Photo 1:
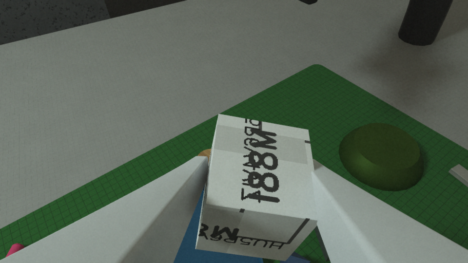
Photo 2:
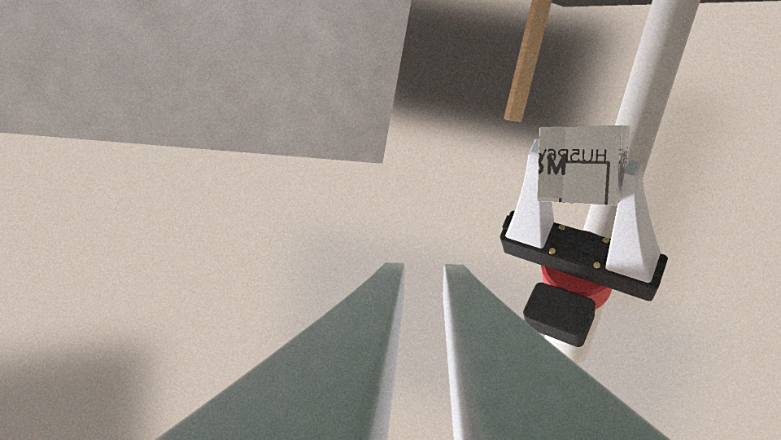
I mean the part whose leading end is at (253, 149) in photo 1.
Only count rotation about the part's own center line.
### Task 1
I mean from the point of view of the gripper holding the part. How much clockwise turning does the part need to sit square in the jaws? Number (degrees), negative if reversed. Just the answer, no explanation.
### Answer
-13
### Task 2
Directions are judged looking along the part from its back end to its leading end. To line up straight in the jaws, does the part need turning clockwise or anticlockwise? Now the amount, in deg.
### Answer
13 degrees anticlockwise
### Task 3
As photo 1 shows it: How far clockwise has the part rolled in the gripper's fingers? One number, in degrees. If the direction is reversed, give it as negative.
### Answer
13
